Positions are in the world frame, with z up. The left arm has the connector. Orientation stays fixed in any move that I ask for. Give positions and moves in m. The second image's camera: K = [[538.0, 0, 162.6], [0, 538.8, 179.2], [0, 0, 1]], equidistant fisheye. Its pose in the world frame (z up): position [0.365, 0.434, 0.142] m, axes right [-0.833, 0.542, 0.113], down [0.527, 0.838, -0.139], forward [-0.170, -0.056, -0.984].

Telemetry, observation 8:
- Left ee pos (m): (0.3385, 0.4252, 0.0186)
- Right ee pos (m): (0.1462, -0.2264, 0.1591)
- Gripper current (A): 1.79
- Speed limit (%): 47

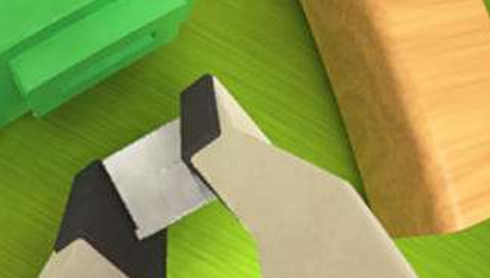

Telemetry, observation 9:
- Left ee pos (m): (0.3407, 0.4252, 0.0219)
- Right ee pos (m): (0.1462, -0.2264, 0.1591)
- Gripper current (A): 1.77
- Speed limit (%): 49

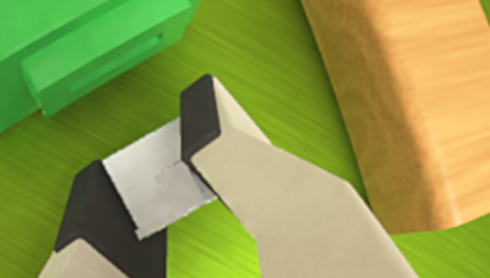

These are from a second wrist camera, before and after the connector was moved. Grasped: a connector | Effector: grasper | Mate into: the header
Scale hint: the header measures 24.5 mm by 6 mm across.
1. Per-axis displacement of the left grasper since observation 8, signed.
(0.0022, 0.0000, 0.0033)
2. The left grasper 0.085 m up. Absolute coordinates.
(0.3407, 0.4252, 0.1069)
